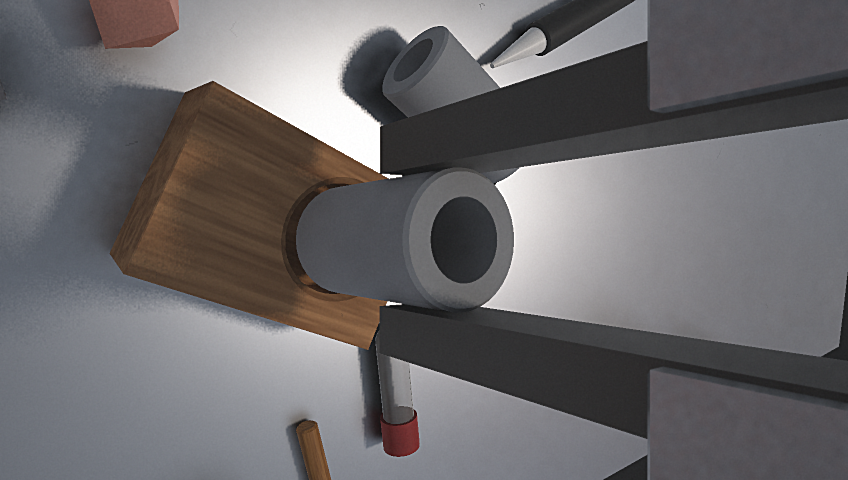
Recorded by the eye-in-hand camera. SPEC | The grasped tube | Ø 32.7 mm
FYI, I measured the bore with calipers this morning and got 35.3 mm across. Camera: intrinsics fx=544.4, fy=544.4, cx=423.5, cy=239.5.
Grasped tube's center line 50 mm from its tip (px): (447, 239)
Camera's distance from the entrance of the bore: 17.2 cm
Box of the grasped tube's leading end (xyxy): [296, 186, 390, 292]
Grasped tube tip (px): (346, 239)
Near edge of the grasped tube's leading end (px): (297, 226)
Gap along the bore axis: 3.4 mm
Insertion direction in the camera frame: [-0.57, -0.13, 0.81]
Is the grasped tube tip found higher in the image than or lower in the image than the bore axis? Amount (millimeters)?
Higher, 0.4 mm
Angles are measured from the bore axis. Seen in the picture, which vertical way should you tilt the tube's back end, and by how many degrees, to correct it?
Down, 8°
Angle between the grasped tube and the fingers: 0°
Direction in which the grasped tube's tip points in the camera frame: [-0.59, 0.00, 0.81]
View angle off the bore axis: 28°
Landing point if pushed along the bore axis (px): (341, 238)
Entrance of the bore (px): (341, 240)
